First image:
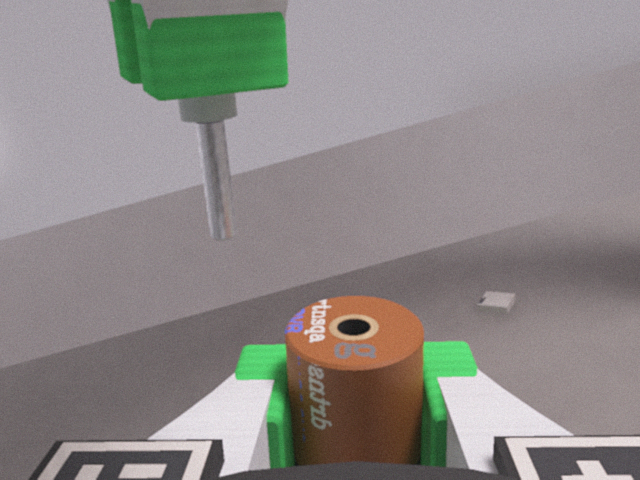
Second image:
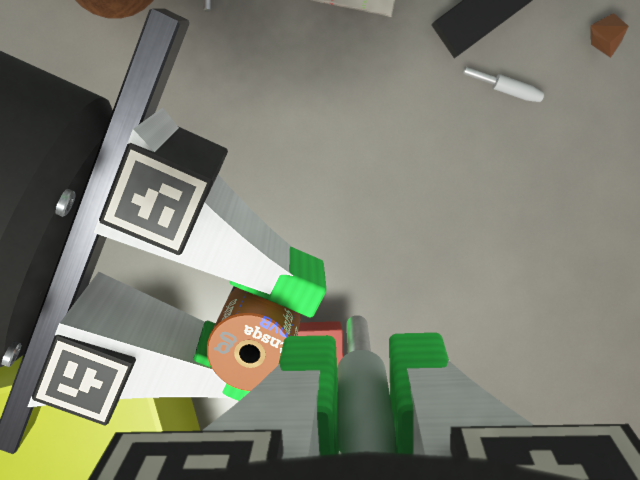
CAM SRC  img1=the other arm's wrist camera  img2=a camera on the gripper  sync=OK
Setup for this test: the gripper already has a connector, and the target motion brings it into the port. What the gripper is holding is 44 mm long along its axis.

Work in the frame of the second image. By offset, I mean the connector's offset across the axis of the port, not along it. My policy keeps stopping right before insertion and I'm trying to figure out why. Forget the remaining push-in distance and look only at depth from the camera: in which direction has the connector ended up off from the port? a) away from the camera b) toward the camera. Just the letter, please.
b

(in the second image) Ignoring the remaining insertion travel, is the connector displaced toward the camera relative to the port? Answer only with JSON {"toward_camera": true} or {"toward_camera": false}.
{"toward_camera": true}

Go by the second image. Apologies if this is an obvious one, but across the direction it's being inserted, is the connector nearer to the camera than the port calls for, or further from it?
nearer

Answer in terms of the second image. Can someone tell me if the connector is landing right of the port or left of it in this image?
It's landing right of it.

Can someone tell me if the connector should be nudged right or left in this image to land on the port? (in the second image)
It should be nudged left.

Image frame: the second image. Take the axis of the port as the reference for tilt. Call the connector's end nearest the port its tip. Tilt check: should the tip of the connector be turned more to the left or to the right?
right
